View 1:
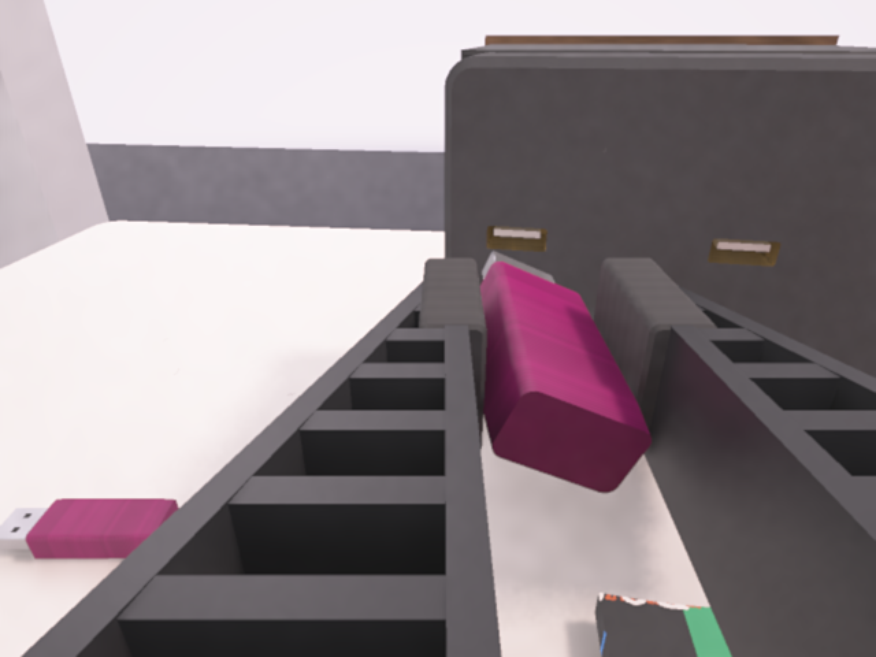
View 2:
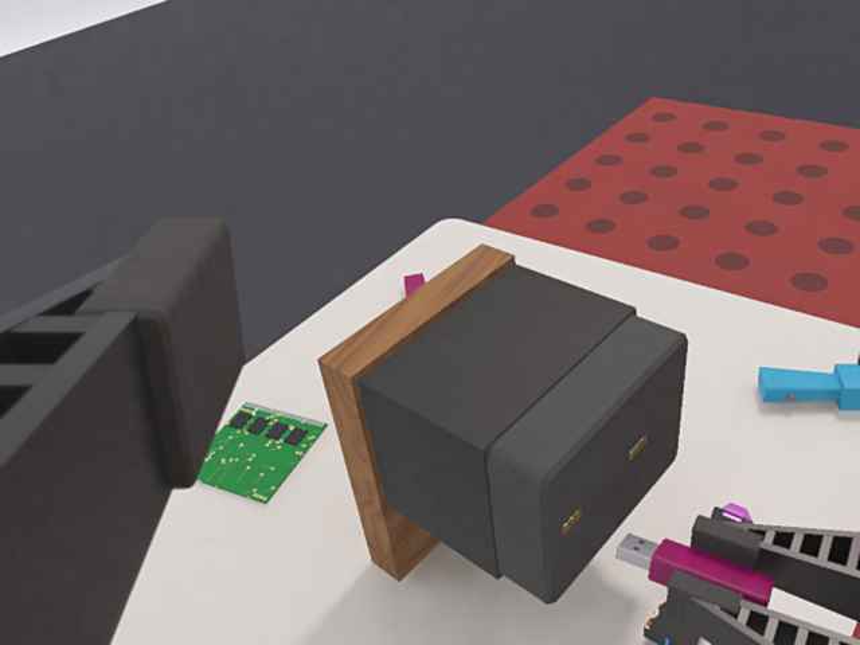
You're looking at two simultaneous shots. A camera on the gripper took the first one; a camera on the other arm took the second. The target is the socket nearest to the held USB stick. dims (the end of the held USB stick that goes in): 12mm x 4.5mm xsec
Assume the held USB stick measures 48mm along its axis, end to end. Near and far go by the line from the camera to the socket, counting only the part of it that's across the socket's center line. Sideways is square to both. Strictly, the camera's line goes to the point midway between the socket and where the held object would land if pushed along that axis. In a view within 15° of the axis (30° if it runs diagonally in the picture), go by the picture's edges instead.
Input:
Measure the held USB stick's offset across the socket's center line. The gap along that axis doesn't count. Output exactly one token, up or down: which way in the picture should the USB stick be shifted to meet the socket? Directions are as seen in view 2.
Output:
down
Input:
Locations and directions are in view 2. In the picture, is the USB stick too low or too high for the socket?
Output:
It's too high in the picture.
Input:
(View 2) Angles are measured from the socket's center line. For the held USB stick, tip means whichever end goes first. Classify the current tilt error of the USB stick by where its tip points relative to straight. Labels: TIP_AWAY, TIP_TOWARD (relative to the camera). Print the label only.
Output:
TIP_TOWARD
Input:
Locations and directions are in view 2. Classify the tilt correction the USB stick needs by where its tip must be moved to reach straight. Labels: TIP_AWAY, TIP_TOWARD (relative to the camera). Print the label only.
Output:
TIP_AWAY
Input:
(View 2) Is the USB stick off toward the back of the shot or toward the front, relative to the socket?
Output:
Toward the back
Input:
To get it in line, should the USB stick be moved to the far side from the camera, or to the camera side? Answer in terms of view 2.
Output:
To the camera side, 0.8 mm.
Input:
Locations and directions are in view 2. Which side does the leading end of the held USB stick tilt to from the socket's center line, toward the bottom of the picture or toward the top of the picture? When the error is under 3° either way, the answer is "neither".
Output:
down
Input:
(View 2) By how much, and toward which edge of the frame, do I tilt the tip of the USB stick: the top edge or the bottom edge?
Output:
9° toward the top edge
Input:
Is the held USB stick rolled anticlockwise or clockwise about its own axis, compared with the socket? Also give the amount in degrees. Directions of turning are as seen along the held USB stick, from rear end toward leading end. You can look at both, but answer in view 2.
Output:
clockwise, 24°
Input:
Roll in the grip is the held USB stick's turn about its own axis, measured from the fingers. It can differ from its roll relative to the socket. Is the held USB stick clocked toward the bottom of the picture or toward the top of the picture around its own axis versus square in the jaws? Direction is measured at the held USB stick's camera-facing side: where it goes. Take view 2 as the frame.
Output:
up
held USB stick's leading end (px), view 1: [517, 273]
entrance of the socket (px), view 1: [516, 238]
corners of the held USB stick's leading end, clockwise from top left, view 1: [492, 250], [552, 275], [540, 296], [481, 271]
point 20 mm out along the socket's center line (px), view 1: [508, 274]
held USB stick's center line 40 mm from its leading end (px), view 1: [557, 400]
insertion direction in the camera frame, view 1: [0.19, -0.47, 0.86]
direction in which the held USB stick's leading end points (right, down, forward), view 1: [0.00, -0.46, 0.89]
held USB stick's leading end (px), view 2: [621, 545]
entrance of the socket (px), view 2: [572, 520]
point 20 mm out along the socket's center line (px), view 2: [621, 549]
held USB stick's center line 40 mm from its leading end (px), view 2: [742, 590]
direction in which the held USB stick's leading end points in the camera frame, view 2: [-0.84, -0.22, 0.49]
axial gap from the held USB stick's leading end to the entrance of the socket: 19.3 mm
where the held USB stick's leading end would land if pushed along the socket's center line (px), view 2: [574, 518]
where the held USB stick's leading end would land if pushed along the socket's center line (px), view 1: [523, 239]
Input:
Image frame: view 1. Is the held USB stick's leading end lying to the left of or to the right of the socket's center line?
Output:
right
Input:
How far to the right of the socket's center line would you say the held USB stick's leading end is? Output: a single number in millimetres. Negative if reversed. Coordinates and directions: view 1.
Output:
1.5
